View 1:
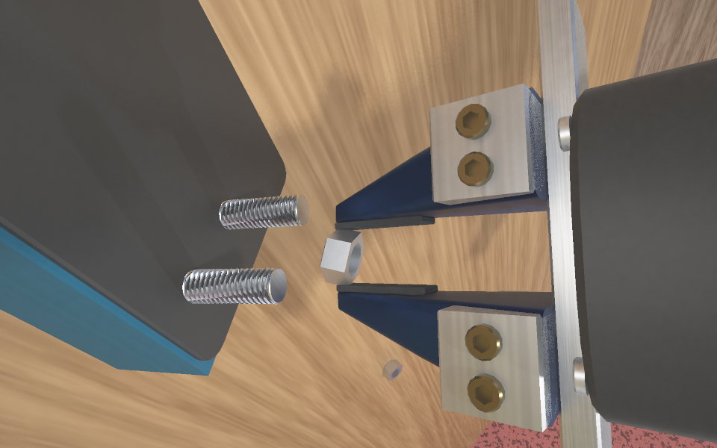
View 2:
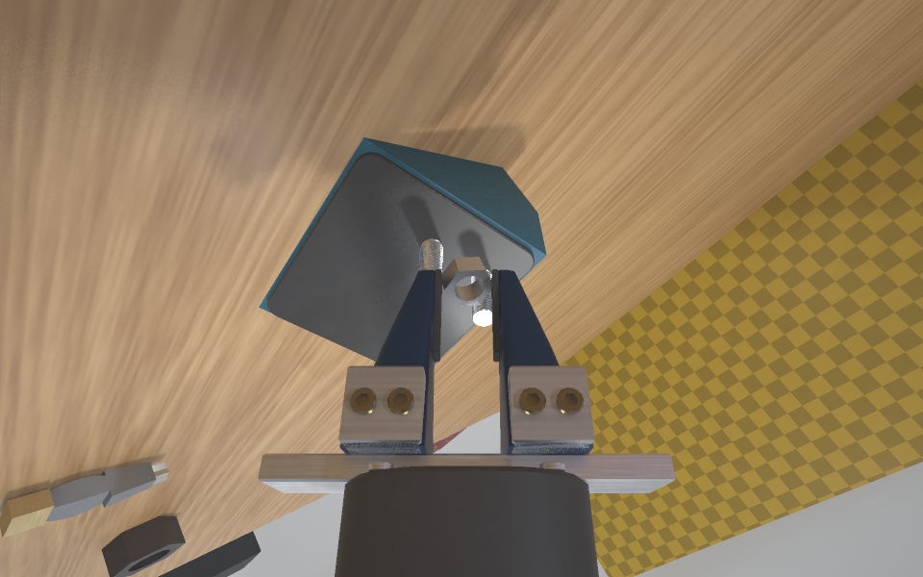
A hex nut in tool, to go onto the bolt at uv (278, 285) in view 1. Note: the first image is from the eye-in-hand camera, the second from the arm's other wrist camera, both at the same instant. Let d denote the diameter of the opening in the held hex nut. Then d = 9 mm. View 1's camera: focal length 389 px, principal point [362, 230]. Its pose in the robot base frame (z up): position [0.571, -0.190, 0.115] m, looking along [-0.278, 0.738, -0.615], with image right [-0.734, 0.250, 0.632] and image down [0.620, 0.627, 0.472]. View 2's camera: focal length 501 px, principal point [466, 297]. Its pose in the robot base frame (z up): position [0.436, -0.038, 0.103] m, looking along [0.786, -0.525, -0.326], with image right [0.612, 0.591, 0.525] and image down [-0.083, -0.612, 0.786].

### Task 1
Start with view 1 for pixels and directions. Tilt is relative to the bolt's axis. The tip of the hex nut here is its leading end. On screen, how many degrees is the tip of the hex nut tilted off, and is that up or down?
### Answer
13°, up
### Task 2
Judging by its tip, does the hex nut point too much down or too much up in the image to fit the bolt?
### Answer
up
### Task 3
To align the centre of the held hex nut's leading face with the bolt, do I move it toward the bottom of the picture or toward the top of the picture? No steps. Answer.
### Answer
Down
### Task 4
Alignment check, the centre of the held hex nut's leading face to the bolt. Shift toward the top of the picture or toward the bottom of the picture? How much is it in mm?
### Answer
7 mm down
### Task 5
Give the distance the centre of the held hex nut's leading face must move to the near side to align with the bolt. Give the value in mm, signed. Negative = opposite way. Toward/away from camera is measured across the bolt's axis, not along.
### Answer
21
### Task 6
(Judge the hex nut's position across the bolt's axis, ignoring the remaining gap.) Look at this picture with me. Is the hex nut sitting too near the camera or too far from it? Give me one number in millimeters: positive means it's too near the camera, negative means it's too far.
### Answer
-21 mm
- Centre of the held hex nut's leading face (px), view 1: [331, 254]
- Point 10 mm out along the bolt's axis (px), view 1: [322, 285]
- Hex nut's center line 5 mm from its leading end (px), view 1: [348, 258]
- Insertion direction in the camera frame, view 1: [-0.96, 0.05, 0.29]
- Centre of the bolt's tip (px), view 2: [483, 318]
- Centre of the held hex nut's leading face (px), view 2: [464, 274]
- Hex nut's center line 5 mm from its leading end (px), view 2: [468, 284]
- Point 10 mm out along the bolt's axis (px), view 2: [484, 340]
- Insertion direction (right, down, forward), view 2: [0.00, -0.65, 0.76]
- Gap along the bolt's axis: 4 mm
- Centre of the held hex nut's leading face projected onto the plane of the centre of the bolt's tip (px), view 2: [464, 266]
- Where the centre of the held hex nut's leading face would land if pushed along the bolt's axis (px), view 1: [317, 254]
